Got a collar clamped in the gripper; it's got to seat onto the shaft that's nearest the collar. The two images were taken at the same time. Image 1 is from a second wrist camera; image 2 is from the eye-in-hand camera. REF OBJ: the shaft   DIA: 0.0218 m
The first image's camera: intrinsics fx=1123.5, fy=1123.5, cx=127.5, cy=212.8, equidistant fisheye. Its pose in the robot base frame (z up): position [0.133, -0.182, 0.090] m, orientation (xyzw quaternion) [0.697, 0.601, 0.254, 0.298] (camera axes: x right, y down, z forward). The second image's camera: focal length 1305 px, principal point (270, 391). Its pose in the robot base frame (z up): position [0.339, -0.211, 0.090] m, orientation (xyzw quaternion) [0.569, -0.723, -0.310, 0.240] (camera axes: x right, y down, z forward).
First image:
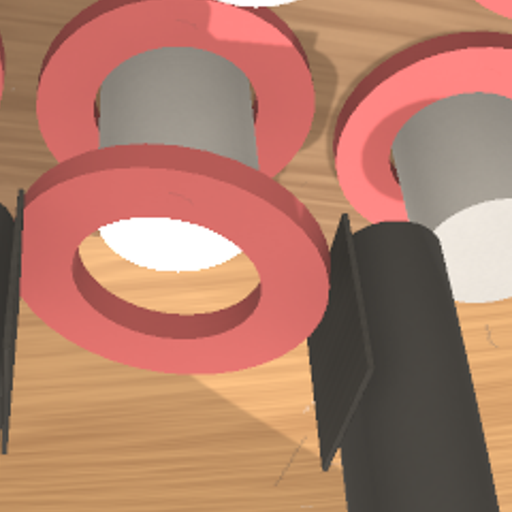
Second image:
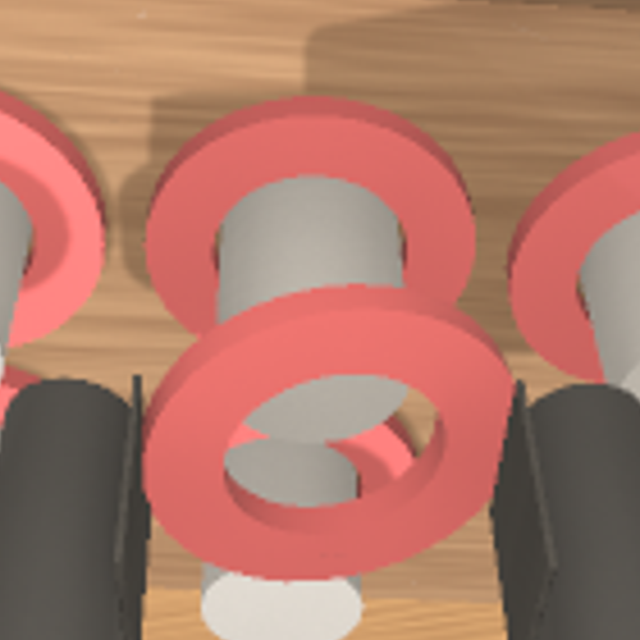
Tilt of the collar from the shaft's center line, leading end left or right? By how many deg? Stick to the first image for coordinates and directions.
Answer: 9° right

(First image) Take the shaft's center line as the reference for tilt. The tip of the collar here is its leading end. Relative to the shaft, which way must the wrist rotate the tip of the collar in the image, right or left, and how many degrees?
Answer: Left, 9 degrees

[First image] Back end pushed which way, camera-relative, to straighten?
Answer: Toward the camera.

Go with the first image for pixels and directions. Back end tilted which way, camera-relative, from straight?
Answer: Away from the camera.

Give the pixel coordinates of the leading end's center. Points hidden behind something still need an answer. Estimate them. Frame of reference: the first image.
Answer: (170, 257)

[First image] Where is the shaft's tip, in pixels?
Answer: (180, 216)

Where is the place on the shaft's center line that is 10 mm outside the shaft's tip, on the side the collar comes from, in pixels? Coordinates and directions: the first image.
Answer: (182, 274)

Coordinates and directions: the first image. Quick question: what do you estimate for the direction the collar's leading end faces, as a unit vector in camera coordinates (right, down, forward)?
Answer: [0.17, -0.74, 0.65]

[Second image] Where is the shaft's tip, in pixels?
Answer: (313, 377)

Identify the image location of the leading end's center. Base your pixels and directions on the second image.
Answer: (328, 431)

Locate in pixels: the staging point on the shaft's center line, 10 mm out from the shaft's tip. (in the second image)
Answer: (314, 445)

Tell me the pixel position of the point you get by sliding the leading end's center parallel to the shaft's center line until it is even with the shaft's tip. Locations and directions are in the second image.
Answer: (326, 380)

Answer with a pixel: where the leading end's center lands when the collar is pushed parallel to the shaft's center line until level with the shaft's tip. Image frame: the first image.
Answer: (169, 213)

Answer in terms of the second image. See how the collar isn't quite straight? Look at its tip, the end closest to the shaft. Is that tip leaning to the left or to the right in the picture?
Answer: Left

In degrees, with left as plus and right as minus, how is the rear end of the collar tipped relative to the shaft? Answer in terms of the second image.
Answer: -9°
